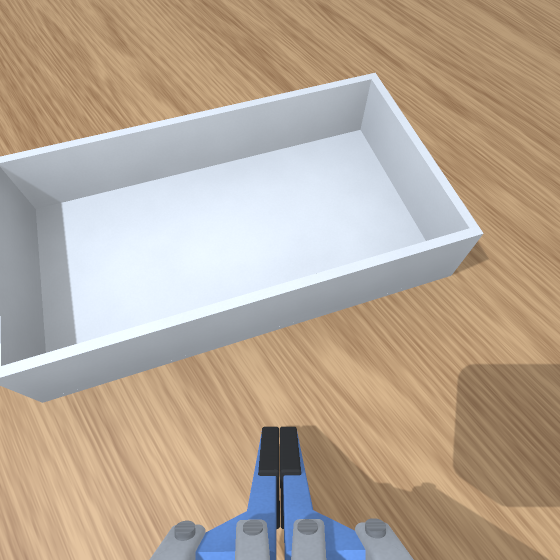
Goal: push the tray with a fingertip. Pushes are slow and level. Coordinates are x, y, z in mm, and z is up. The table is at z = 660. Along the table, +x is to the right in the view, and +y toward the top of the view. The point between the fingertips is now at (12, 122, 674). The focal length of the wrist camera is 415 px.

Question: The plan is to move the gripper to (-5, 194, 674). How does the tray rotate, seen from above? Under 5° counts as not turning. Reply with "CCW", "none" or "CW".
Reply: none

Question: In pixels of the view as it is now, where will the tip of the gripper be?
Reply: (239, 273)

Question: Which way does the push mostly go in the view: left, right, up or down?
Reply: up

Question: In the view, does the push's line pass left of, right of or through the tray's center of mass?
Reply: Through it
